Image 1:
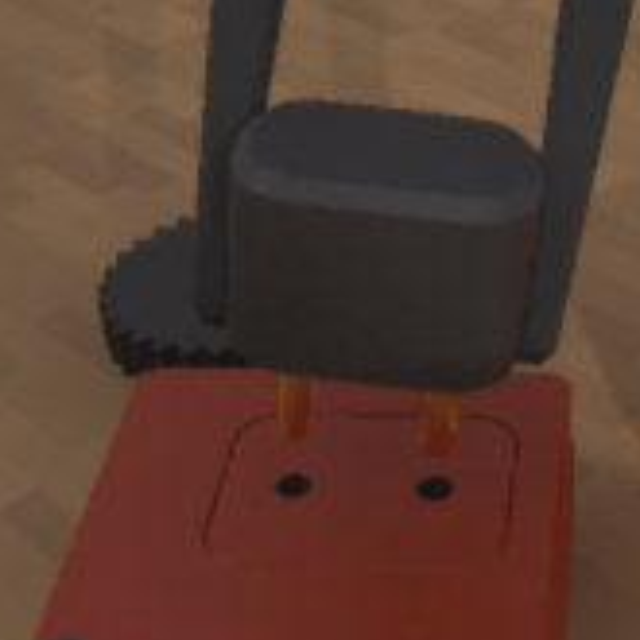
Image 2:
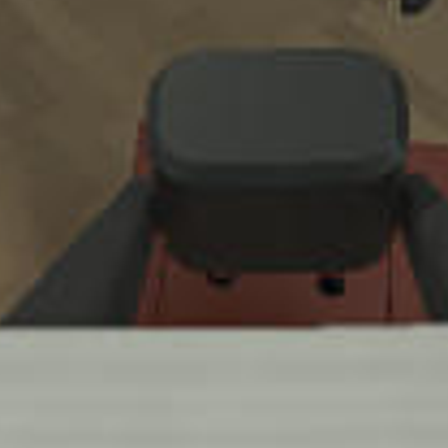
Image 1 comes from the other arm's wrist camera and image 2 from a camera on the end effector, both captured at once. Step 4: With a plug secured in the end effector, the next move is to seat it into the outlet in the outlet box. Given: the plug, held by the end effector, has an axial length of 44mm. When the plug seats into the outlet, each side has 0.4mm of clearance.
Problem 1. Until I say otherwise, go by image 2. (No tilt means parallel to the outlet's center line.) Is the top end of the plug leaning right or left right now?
Left

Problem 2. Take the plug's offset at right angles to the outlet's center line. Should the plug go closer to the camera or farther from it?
Farther
